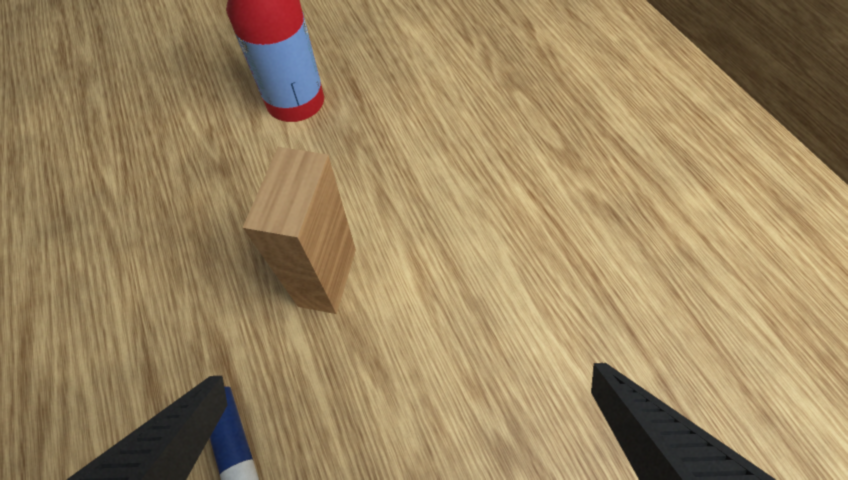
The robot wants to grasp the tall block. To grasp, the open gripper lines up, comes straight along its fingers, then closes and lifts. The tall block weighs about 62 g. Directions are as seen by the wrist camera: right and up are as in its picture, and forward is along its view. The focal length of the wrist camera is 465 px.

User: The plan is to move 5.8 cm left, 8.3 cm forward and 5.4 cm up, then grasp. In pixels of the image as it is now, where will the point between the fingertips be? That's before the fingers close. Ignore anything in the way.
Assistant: (292, 216)

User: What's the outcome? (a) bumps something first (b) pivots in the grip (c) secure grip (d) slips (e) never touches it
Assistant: c

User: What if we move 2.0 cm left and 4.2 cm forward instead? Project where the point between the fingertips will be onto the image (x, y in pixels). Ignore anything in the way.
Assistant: (361, 350)

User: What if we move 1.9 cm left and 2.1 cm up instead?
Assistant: (344, 314)
